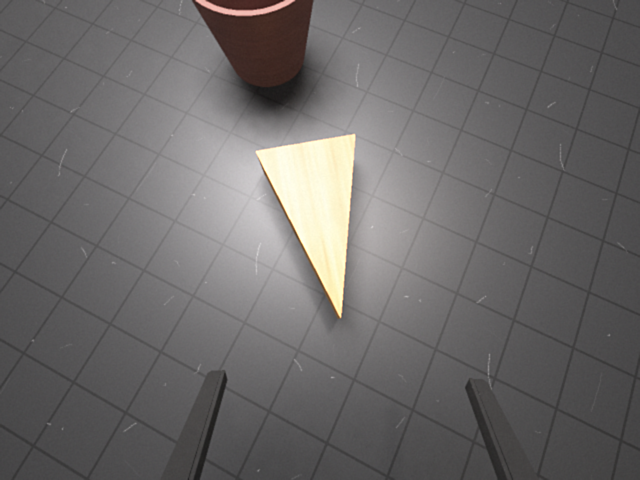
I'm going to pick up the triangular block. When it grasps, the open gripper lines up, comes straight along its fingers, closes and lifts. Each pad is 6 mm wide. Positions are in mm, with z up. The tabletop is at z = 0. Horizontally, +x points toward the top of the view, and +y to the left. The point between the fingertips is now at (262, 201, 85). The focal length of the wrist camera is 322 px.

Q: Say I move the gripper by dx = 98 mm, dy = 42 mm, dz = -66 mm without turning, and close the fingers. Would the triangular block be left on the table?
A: Yes

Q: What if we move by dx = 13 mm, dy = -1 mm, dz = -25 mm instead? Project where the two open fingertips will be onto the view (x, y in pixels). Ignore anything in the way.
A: (246, 336) and (442, 342)

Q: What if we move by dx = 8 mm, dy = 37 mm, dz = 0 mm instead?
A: (133, 353) and (369, 360)

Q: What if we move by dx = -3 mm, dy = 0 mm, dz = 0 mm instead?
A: (226, 382) and (467, 390)

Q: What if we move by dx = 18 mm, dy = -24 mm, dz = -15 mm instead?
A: (293, 325) and (501, 331)
